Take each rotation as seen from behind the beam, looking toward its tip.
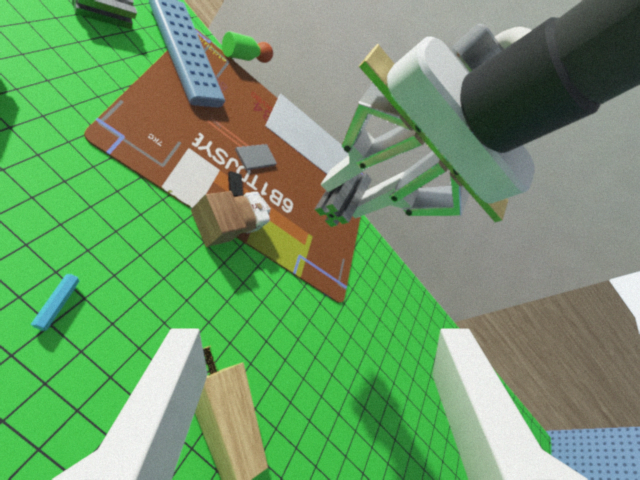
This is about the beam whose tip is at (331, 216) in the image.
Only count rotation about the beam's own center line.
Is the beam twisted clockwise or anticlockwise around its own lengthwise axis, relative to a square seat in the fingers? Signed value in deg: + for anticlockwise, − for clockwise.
9
